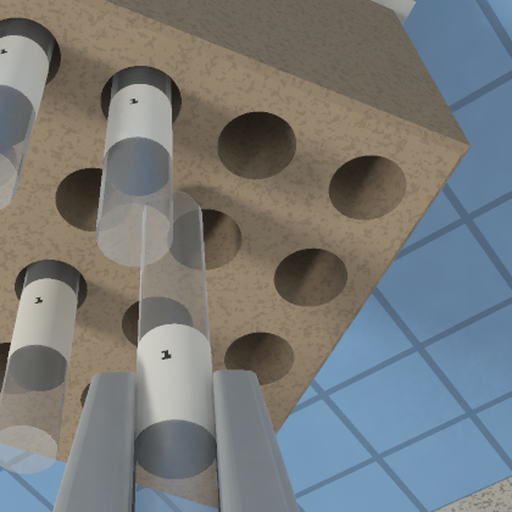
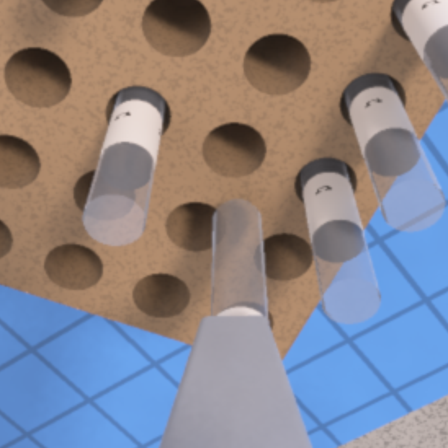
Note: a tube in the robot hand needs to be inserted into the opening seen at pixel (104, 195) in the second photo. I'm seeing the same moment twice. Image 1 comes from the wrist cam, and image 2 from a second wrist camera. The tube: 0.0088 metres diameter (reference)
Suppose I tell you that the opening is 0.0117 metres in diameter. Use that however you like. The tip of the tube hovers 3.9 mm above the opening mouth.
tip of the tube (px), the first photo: x=172, y=212
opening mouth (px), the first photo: x=157, y=324
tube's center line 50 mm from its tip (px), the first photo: x=176, y=504
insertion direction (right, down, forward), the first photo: [0.00, -0.44, 0.90]
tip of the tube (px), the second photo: x=237, y=217
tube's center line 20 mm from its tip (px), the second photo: x=238, y=290
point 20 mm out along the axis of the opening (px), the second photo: x=86, y=263
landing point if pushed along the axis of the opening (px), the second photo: x=236, y=205
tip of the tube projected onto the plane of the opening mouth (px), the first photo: x=172, y=197
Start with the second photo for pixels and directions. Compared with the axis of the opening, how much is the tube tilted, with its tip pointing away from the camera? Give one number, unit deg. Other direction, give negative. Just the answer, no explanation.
0
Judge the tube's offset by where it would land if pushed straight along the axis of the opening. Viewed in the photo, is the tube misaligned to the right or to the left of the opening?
Right
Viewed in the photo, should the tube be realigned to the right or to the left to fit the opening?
Left
